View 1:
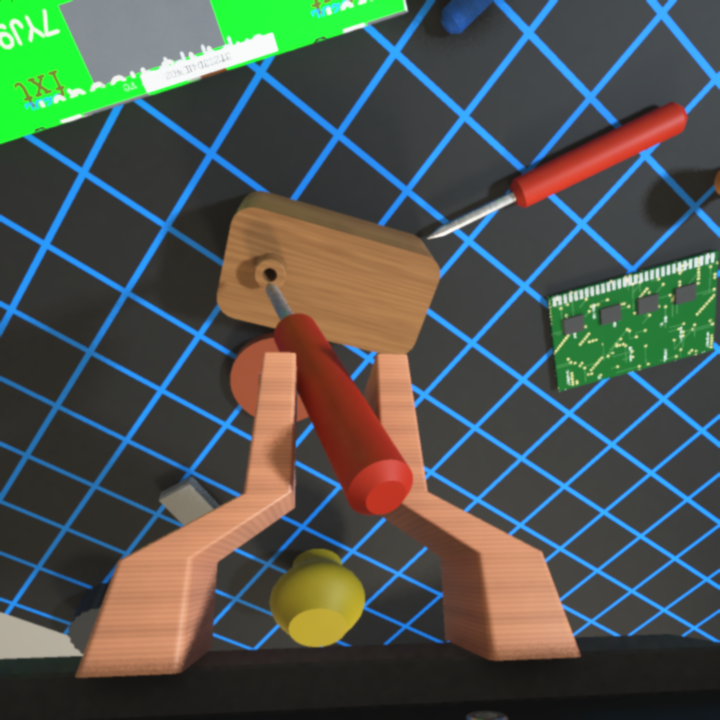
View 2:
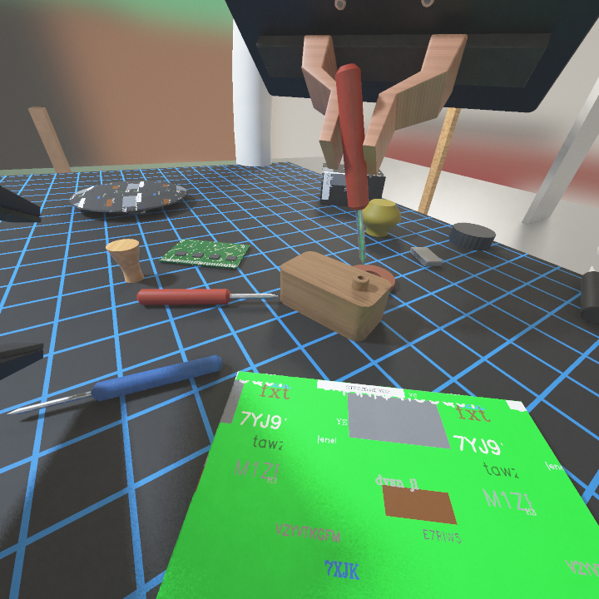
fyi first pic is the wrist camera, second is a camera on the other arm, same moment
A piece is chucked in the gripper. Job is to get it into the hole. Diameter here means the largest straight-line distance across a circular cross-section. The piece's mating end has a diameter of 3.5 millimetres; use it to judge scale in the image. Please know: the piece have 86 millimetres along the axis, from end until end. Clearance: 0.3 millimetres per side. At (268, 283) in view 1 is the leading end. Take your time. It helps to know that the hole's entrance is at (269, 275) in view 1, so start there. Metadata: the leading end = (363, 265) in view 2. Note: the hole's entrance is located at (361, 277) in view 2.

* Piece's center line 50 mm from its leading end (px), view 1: (316, 371)
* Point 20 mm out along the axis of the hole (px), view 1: (264, 300)
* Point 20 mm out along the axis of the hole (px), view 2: (368, 245)
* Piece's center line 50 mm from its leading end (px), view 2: (355, 166)
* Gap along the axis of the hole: 7.7 mm
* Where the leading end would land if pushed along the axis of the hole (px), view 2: (361, 277)
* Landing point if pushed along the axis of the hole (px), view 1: (270, 274)
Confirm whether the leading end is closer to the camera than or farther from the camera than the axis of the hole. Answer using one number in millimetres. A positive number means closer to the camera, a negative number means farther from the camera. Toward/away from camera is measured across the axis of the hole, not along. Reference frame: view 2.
+0.2
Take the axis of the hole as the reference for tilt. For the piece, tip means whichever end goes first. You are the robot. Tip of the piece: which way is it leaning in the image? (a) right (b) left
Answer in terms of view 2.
a
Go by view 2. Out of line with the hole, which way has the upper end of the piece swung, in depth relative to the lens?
Away from the lens
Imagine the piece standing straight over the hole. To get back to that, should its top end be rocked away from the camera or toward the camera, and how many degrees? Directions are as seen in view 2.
Toward the camera, 3 degrees.
